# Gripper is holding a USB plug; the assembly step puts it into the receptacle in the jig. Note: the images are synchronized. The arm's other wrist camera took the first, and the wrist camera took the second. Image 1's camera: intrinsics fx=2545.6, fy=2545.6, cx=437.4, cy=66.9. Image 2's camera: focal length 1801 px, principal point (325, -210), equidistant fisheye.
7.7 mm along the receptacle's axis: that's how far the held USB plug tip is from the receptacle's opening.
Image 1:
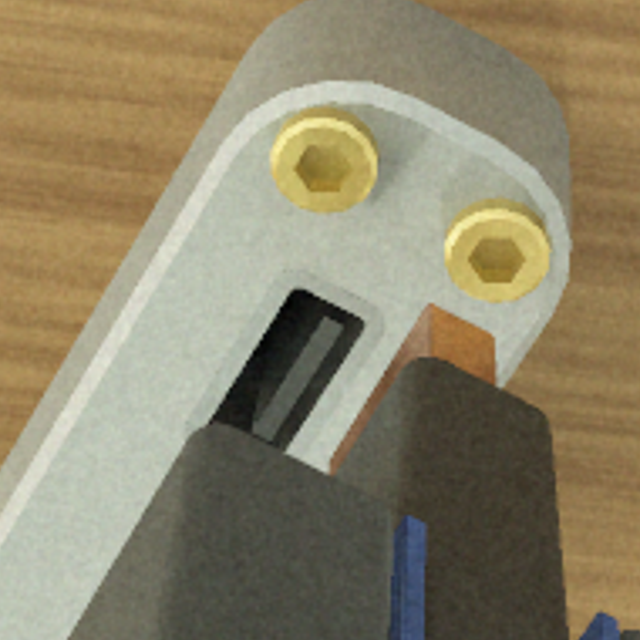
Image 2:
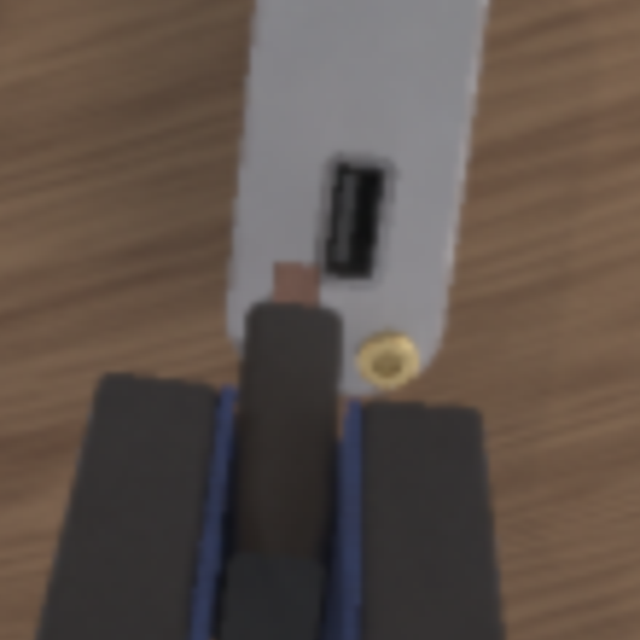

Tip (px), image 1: (411, 398)
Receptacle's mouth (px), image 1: (283, 380)
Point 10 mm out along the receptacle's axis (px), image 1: (265, 470)
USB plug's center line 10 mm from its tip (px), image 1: (409, 485)
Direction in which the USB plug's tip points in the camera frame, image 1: [0.00, -0.34, 0.94]
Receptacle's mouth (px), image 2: (354, 222)
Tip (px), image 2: (292, 313)
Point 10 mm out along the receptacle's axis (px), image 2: (355, 263)
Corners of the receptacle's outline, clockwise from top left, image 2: (335, 163), (386, 167), (372, 280), (322, 276)
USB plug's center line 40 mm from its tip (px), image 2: (274, 564)
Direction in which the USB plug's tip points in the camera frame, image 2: [0.02, -0.24, 0.97]
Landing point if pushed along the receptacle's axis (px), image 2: (294, 281)
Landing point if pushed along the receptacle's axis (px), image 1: (417, 332)
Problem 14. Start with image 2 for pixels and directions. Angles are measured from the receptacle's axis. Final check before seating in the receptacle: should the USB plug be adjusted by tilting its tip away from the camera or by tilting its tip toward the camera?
It should be adjusted by tilting its tip 5° away from the camera.
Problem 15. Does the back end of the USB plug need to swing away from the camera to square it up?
No
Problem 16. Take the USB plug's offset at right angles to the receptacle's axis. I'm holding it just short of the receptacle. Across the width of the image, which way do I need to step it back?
To the right.
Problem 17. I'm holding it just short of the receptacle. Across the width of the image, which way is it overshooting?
To the left.
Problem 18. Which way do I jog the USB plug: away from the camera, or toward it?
toward
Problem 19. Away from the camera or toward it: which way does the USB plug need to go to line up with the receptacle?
toward
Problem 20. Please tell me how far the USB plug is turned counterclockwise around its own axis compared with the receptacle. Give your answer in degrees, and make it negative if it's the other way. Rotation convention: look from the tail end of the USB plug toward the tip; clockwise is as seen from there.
0
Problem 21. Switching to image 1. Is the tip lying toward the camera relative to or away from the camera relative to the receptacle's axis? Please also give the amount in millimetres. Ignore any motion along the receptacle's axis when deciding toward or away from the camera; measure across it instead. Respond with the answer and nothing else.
Toward, 4.7 mm
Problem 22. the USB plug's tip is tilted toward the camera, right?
no
